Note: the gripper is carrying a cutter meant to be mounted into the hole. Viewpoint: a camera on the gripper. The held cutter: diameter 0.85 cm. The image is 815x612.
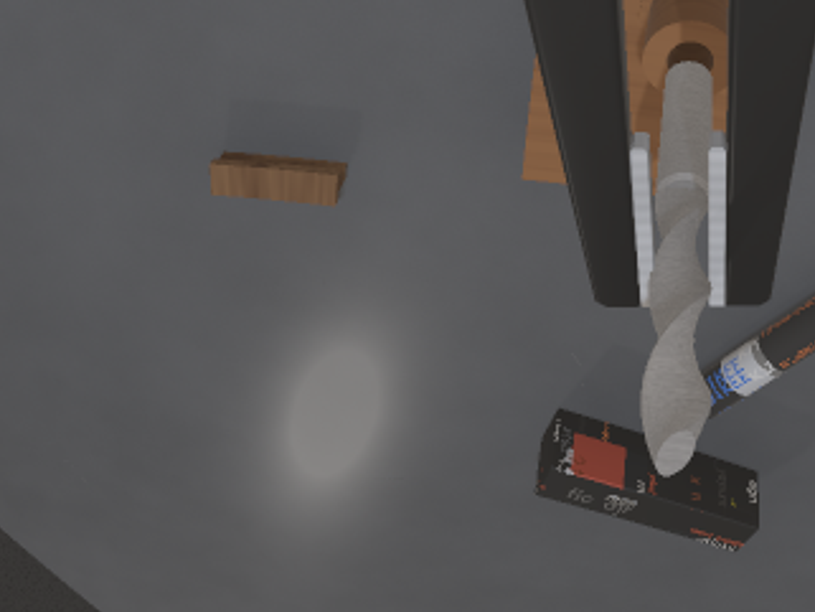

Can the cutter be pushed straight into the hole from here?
Yes. It's lined up and straight, so guide it straight in.
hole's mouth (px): (690, 61)
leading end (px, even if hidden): (688, 79)
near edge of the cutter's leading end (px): (689, 63)
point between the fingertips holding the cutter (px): (683, 297)
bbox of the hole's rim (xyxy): [666, 41, 713, 80]
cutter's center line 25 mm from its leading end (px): (686, 142)
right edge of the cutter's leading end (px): (707, 79)
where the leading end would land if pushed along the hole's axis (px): (689, 61)
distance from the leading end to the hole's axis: 0.2 mm
